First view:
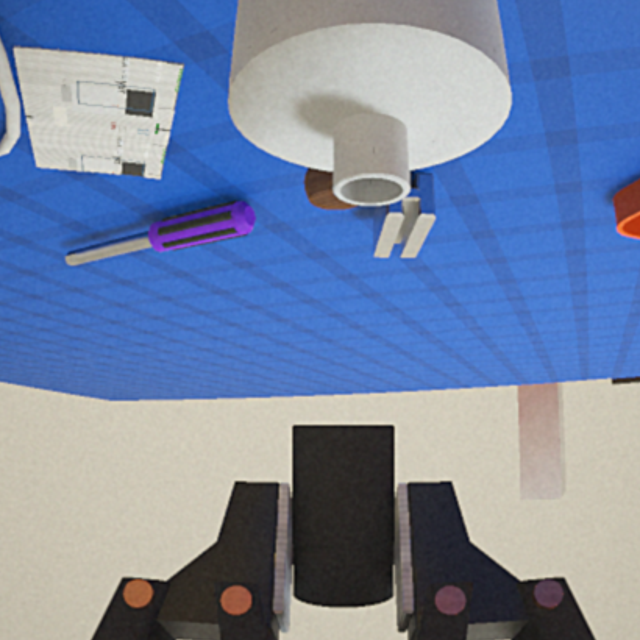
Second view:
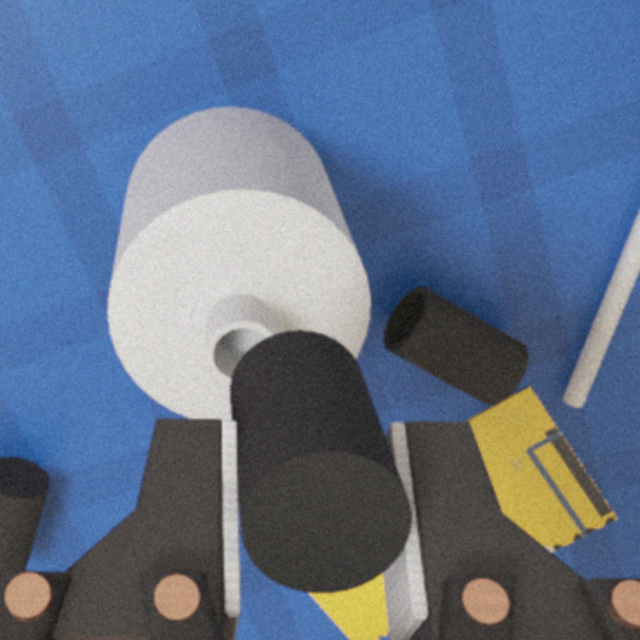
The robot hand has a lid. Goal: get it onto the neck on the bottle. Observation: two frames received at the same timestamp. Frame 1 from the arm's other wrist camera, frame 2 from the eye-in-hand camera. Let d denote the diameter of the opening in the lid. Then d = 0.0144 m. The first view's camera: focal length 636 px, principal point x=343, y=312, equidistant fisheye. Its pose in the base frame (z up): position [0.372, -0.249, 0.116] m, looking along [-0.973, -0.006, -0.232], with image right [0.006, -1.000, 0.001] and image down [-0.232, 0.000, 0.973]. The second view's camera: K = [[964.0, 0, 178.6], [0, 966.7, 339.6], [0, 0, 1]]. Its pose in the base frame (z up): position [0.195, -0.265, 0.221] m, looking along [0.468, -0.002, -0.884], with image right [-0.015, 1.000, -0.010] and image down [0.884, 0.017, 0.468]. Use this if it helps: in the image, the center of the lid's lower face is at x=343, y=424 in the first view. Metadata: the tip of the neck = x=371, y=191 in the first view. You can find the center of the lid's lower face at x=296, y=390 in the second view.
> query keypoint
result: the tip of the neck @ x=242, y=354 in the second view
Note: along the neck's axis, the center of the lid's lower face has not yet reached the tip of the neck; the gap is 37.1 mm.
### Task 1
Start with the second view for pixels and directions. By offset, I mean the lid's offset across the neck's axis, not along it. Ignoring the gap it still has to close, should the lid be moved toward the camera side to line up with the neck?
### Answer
No
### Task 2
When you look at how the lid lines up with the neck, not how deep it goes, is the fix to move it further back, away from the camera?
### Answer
Yes
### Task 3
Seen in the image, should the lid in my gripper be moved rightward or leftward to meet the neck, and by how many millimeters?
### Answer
Leftward, 7.2 mm
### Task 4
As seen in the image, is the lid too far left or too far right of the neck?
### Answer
Too far right
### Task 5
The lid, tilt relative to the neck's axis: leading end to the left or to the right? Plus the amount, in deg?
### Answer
0.6° left
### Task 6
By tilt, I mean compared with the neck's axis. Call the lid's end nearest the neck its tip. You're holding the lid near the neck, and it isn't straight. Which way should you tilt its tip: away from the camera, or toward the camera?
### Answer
toward
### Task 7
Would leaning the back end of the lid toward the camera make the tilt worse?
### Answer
Yes
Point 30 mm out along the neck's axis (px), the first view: x=374, y=372
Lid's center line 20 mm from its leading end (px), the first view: x=343, y=537
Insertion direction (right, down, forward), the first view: [0.00, -0.97, 0.23]
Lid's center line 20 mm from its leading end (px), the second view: x=314, y=471
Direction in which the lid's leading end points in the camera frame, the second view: [0.01, -0.41, 0.91]
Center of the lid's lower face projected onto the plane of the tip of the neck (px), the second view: x=274, y=276
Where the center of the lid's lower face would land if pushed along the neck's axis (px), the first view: x=343, y=224
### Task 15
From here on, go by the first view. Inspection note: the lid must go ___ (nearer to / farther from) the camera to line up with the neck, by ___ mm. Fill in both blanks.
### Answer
Nearer to, 14.9 mm
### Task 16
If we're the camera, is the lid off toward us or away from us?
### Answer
away from us
